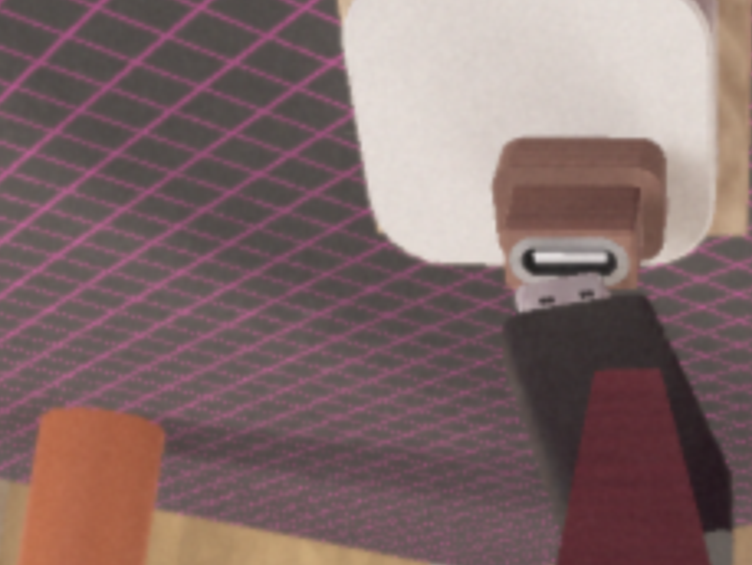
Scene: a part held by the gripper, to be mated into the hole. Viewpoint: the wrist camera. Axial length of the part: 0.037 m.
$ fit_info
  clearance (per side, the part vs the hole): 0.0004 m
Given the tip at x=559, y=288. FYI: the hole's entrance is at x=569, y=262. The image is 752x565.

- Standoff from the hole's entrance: 2.9 mm
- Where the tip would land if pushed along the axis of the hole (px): x=562, y=270

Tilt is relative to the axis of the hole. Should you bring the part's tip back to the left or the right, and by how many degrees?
The right, 19°

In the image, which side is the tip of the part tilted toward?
Left

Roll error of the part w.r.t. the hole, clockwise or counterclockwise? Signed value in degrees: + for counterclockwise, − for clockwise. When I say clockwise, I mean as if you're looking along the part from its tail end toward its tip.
-2

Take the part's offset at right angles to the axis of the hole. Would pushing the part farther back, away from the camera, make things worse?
Yes

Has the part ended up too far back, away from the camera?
Yes

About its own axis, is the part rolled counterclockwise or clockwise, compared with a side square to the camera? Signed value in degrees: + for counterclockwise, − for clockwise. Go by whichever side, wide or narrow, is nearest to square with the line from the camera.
-15
